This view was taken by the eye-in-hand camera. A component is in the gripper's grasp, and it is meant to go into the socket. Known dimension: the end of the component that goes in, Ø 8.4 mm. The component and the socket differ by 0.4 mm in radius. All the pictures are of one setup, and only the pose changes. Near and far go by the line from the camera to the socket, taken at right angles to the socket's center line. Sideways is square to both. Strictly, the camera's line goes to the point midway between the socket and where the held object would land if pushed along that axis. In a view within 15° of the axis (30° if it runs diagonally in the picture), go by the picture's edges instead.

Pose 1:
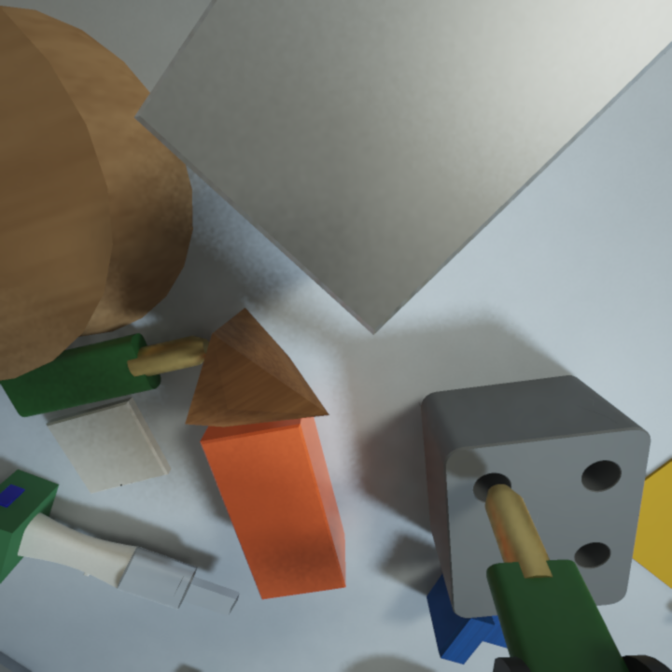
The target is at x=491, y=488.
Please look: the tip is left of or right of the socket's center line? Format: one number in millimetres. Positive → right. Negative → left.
1.1
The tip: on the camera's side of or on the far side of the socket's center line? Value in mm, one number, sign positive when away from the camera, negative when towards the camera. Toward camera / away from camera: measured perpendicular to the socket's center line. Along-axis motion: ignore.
-2.7
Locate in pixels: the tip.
x=498, y=491
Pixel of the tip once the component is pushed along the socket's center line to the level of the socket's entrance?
x=492, y=478
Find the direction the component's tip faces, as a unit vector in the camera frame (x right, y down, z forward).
[0.03, -0.50, 0.86]
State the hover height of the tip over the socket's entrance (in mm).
4.2

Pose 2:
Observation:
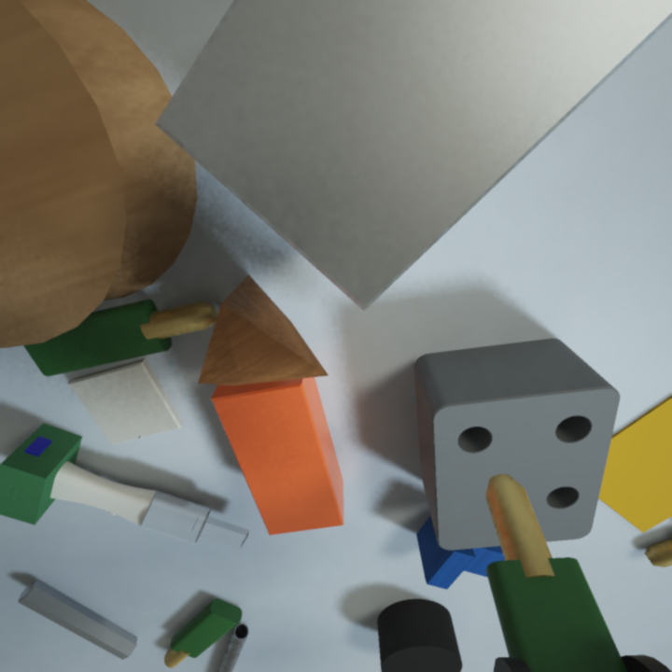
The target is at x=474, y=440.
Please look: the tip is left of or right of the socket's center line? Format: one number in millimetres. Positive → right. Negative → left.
1.5
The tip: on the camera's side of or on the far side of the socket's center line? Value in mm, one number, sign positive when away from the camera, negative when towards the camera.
-4.2
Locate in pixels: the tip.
x=500, y=480
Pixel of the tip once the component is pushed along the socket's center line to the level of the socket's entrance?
x=475, y=427
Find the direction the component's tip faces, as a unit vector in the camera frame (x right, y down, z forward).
[0.01, -0.61, 0.79]
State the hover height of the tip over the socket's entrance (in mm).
18.2

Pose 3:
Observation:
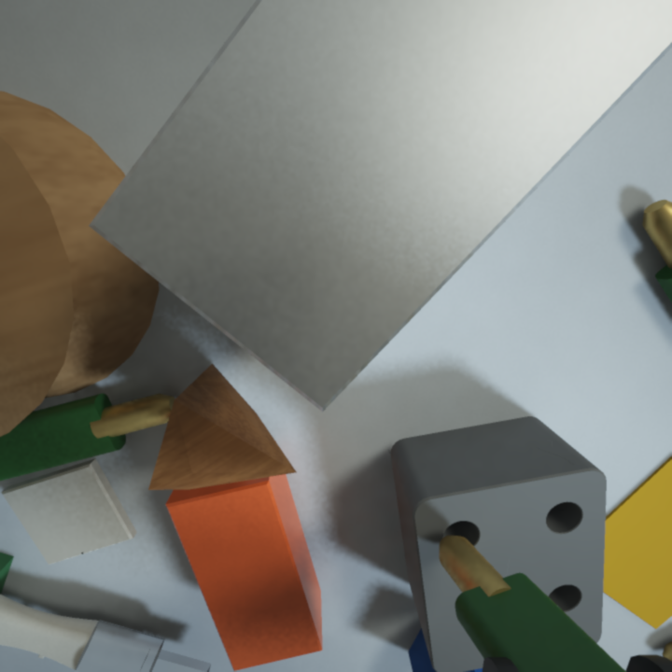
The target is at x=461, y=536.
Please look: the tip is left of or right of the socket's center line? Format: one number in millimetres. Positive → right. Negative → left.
-3.7
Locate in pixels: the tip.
x=448, y=545
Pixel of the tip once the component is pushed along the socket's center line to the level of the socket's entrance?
x=446, y=539
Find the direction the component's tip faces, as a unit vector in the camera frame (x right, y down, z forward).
[-0.21, -0.05, 0.98]
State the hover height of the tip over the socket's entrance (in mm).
1.7

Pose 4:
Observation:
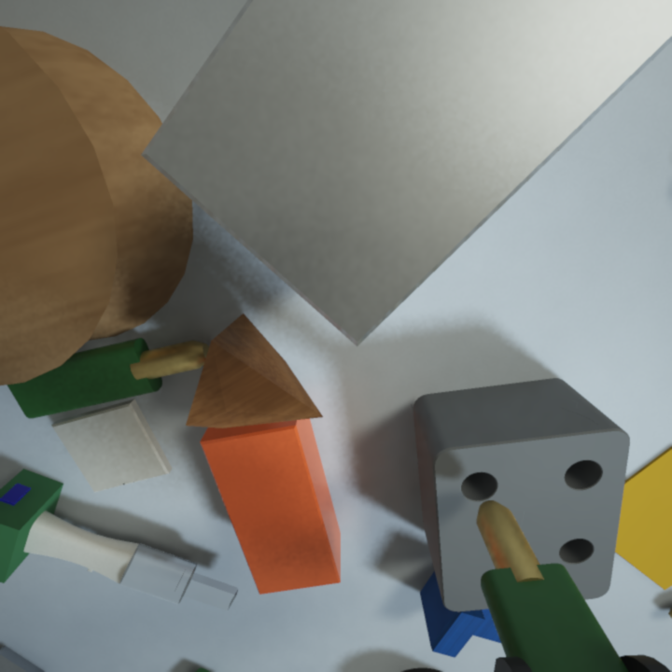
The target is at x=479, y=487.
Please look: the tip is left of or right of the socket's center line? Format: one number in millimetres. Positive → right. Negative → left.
0.0
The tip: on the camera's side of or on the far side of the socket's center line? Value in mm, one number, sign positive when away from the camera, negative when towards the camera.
0.0
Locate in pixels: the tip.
x=489, y=508
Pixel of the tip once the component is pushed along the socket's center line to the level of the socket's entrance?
x=479, y=487
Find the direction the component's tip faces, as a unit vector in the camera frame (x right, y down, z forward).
[0.00, -0.35, 0.94]
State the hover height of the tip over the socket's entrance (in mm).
7.1

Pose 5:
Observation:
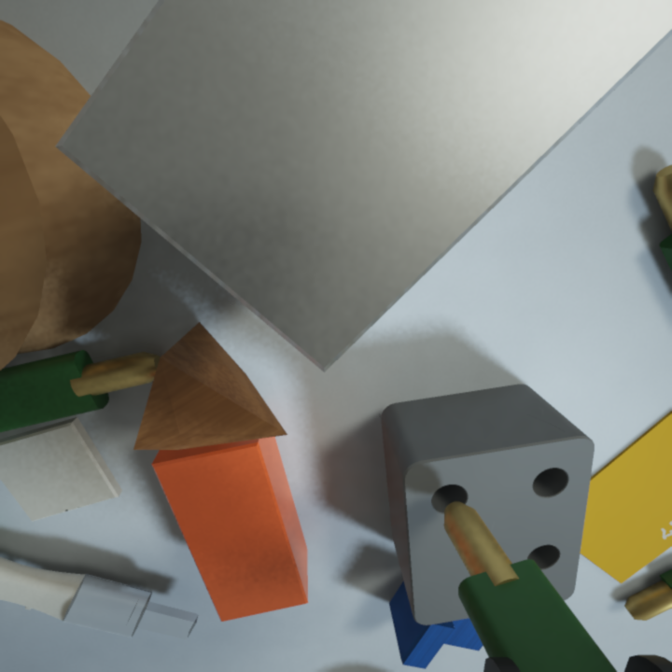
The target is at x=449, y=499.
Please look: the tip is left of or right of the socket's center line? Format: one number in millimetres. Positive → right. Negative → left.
0.0
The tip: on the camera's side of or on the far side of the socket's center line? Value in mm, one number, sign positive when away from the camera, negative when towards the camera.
-1.4
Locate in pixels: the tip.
x=454, y=509
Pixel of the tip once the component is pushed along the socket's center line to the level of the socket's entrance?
x=447, y=495
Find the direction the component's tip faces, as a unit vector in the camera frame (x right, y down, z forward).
[-0.19, -0.35, 0.92]
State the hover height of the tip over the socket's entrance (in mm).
4.6

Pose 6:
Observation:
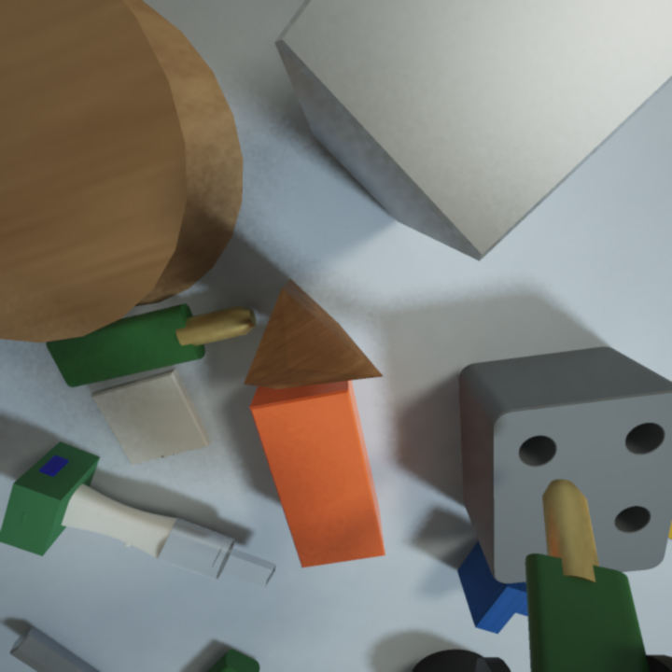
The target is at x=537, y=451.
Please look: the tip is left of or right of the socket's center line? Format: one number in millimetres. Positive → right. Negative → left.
-0.3
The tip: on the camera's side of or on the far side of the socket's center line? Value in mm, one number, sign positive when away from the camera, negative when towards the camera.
0.1
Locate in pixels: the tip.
x=562, y=486
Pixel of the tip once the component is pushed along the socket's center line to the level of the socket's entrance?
x=536, y=452
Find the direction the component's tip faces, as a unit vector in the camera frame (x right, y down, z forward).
[0.31, -0.59, 0.75]
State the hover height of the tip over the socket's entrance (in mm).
11.9

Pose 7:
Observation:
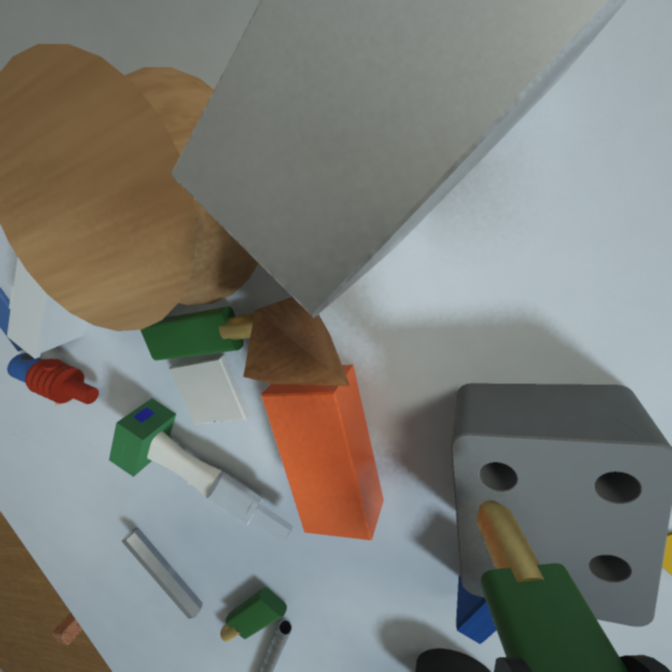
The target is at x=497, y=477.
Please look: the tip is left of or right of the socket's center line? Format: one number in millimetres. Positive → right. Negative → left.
-2.2
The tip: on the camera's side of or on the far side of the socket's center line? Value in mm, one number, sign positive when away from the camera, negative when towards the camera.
0.5
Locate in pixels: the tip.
x=489, y=508
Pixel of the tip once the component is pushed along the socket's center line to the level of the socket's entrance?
x=488, y=477
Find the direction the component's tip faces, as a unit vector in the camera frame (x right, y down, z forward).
[0.00, -0.35, 0.94]
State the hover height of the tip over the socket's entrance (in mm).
10.7

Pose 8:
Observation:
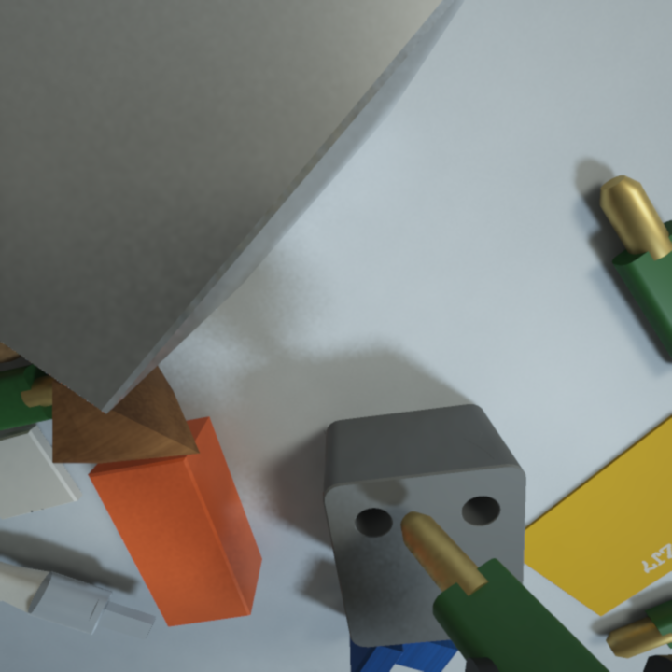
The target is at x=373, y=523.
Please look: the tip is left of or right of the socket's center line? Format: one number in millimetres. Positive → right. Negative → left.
8.5
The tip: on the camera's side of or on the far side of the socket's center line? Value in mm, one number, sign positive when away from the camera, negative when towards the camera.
-3.8
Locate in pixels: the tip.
x=409, y=520
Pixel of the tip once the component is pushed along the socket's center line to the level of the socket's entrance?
x=406, y=506
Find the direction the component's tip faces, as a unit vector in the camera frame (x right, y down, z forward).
[-0.45, -0.31, 0.84]
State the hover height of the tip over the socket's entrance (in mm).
4.2
